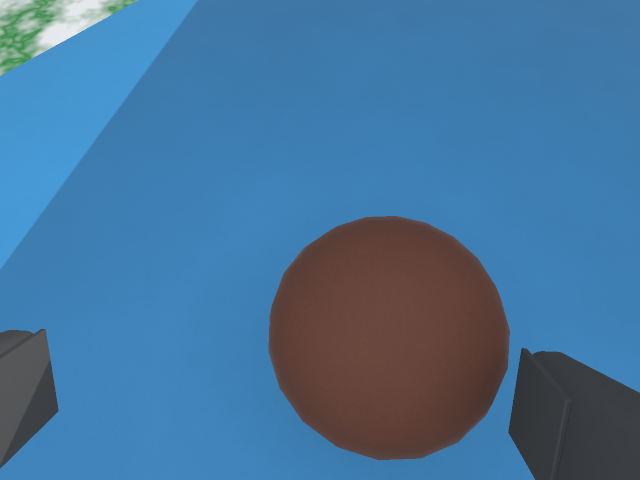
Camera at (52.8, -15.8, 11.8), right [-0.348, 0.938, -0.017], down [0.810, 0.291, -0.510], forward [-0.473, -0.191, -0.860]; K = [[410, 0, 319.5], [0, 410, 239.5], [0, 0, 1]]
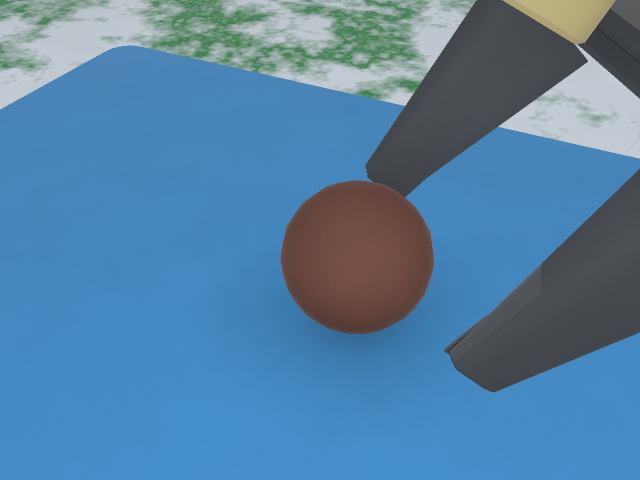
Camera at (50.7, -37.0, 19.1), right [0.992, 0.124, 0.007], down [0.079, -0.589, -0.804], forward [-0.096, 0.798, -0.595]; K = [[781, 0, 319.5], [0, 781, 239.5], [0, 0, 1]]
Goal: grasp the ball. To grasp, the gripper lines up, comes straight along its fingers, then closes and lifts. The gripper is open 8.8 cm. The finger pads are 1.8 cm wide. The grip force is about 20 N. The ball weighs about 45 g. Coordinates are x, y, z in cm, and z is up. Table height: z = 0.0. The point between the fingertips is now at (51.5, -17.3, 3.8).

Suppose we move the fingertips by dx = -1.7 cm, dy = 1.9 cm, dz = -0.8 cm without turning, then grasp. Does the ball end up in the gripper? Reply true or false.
true
